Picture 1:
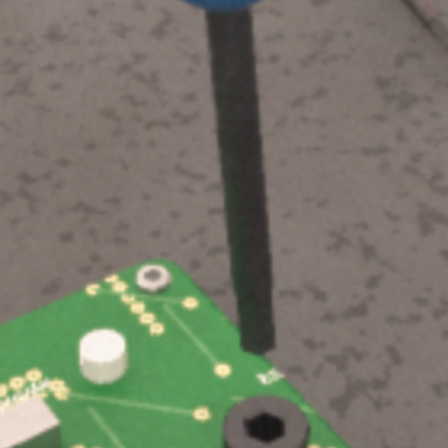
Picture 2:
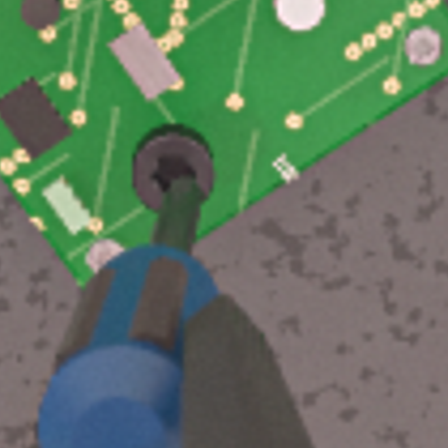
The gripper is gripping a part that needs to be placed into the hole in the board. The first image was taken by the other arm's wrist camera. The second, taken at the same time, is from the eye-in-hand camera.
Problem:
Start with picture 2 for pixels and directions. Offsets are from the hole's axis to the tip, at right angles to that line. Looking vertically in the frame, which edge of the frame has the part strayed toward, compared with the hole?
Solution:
The top edge
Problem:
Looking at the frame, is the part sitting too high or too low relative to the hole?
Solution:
Too high
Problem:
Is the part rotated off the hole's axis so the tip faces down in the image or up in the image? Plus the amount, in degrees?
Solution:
4° down
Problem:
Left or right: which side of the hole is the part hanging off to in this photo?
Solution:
right
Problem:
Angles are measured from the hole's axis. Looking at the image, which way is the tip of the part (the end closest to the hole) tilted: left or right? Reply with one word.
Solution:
right
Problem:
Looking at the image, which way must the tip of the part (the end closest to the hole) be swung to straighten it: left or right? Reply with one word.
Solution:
left
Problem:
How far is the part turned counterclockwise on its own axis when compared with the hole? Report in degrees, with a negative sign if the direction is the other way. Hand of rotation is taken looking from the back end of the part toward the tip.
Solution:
0
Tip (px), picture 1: (258, 342)
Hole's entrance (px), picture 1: (266, 424)
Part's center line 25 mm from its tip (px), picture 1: (244, 190)
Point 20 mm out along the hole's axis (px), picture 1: (267, 305)
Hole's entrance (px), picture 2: (173, 176)
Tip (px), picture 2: (184, 194)
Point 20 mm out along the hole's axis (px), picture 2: (173, 219)
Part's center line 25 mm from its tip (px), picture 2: (172, 239)
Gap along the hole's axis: 12.6 mm
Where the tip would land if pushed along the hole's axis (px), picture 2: (183, 168)
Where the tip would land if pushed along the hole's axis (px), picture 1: (257, 416)
